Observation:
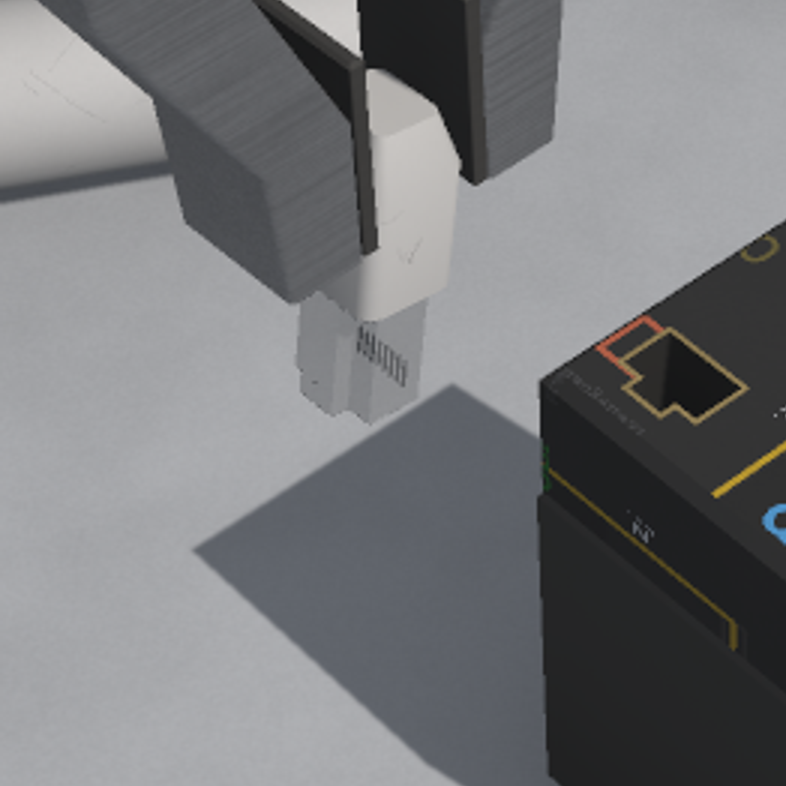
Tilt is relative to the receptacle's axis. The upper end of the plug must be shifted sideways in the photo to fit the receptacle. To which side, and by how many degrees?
Left, 7°
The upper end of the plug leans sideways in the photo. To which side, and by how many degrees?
Right, 7°
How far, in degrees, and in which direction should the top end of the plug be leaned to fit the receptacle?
7° to the left
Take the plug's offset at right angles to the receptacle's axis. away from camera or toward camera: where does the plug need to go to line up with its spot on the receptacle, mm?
away from camera, 12.1 mm
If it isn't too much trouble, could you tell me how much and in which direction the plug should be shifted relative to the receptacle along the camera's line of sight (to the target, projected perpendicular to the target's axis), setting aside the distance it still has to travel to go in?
12.1 mm away from the camera
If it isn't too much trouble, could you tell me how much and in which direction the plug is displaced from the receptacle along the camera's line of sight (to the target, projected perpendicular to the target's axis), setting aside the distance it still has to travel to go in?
12.1 mm toward the camera
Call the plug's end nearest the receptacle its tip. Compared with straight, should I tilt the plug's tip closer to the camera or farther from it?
Farther from the camera.
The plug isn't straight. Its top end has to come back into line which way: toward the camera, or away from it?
toward
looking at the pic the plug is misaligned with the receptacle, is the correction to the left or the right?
to the right
